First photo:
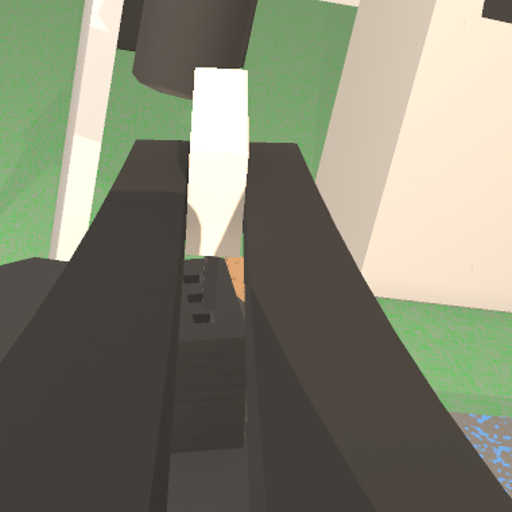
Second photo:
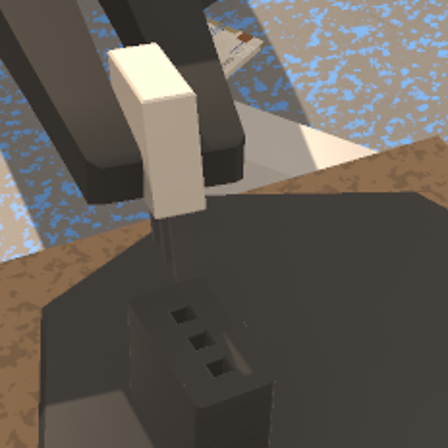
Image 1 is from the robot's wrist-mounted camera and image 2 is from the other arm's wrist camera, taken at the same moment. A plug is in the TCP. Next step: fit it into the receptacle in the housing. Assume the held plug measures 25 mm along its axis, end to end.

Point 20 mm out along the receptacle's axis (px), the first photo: (199, 159)
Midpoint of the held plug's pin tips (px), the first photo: (209, 276)
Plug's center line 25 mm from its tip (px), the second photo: (149, 72)

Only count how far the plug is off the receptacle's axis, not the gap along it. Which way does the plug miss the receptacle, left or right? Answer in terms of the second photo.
left

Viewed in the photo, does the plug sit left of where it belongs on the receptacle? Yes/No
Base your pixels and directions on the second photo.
Yes

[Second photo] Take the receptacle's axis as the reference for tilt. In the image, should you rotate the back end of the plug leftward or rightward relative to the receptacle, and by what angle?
Rightward, 6°

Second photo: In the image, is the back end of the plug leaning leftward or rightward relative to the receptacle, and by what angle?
Leftward, 6°

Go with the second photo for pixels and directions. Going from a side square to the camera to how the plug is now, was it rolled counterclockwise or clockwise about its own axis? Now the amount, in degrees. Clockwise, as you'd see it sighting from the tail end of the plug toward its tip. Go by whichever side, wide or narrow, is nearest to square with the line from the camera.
Counterclockwise, 12°

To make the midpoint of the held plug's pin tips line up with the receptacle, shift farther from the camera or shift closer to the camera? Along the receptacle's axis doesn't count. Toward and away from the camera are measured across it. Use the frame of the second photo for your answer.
Closer
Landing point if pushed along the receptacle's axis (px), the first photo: (208, 327)
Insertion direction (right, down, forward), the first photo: [-0.02, 0.91, 0.42]

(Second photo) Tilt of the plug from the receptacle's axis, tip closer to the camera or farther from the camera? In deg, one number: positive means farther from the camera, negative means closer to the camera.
-12

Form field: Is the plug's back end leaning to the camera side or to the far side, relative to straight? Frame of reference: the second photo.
The back end leans 12° to the far side.
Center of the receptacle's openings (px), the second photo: (200, 339)
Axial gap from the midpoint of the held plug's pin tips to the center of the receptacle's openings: 7.5 mm
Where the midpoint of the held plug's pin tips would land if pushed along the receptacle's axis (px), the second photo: (170, 302)

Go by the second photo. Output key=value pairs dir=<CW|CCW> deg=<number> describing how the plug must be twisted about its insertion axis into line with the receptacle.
dir=CCW deg=9

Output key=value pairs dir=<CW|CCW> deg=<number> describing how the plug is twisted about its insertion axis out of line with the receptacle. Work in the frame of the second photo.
dir=CW deg=9
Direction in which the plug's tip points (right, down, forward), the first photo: [-0.05, 0.79, 0.61]
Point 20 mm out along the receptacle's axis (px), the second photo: (202, 219)
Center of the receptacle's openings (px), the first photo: (197, 296)
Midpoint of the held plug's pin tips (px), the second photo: (170, 259)

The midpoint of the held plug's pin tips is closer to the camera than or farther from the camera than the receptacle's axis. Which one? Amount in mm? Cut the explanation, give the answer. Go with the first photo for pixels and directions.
Closer, 7.5 mm
